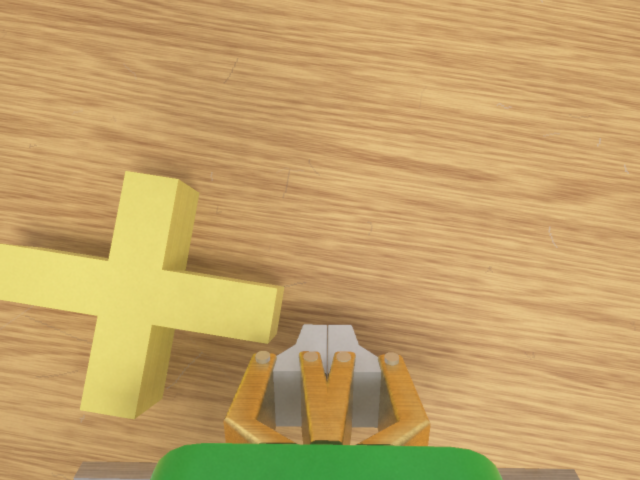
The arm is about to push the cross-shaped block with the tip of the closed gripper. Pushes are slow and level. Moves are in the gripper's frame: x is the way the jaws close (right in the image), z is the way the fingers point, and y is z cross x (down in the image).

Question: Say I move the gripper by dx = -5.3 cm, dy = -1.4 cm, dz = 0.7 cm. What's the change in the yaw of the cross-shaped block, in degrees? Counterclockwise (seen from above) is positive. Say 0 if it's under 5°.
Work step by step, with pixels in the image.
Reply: The push goes from [327, 350] to [185, 306].
In the image, it goes mostly left.
The center of mass is at [145, 291].
The push's line passes through the center of mass.
Pushing left, through the center of mass, slides it with almost no turn.
Answer: 0

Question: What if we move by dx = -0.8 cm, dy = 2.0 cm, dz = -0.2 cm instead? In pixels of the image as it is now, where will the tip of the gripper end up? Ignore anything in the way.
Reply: [306, 397]

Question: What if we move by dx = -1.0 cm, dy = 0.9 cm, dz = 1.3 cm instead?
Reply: [302, 348]

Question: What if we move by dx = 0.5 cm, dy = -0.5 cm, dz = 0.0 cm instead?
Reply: [340, 340]

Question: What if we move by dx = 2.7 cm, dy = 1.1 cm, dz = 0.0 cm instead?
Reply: [399, 375]

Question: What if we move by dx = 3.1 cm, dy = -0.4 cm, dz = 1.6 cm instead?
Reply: [406, 317]

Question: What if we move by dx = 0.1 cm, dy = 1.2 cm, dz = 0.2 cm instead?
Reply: [328, 374]
